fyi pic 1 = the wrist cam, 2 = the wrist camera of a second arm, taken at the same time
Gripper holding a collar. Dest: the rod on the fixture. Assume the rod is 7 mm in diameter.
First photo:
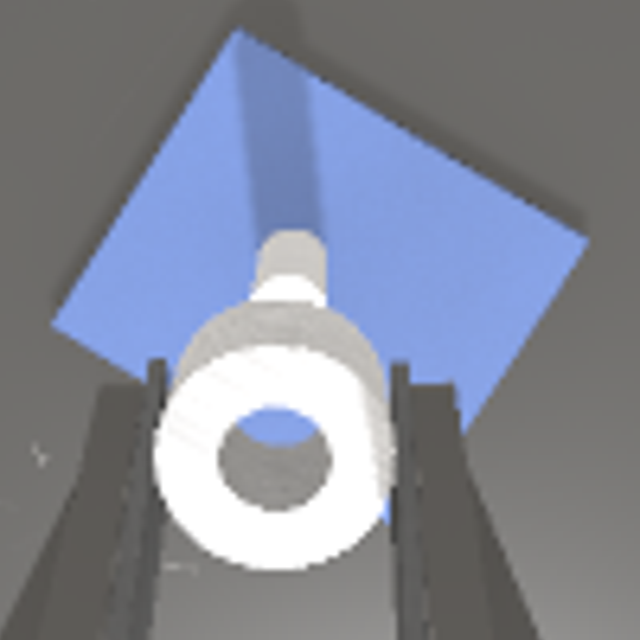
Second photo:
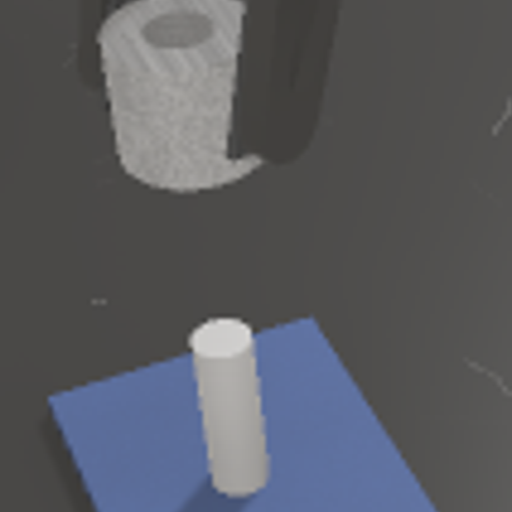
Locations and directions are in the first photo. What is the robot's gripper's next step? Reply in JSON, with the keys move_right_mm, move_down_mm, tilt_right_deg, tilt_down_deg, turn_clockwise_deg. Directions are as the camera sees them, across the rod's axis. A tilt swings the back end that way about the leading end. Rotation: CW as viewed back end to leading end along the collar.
{"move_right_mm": 0.0, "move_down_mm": 0.0, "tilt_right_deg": 0, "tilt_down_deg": 0, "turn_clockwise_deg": 0}
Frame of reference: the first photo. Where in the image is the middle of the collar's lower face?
(279, 398)
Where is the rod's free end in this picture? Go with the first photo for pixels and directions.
(288, 314)
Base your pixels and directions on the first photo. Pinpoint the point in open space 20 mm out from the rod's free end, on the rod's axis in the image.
(282, 374)
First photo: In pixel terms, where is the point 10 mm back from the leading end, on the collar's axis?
(276, 439)
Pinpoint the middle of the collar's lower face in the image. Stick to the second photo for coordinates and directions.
(195, 148)
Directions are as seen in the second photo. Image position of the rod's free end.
(221, 338)
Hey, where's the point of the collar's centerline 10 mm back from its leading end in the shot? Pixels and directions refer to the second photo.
(183, 67)
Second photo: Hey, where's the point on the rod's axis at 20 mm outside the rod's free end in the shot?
(202, 197)
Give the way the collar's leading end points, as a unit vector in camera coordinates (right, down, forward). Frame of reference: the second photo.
[0.00, 0.76, 0.64]
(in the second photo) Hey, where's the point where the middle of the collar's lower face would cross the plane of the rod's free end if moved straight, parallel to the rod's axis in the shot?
(221, 338)
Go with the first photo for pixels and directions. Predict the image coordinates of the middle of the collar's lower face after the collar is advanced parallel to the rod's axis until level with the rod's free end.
(288, 314)
